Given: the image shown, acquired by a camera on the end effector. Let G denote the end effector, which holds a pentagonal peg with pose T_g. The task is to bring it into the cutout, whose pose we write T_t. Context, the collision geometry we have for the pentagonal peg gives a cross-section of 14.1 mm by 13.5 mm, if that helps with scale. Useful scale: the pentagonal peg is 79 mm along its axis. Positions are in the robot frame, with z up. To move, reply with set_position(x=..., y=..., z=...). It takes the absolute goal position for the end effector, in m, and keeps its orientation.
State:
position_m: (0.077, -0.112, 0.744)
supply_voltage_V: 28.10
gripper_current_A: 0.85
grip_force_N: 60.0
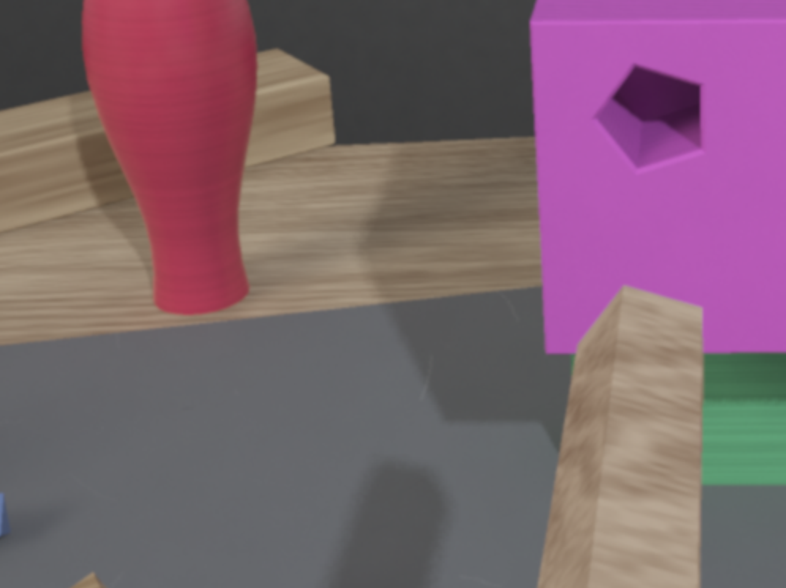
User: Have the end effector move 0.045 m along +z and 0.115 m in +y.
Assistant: set_position(x=0.077, y=0.003, z=0.789)
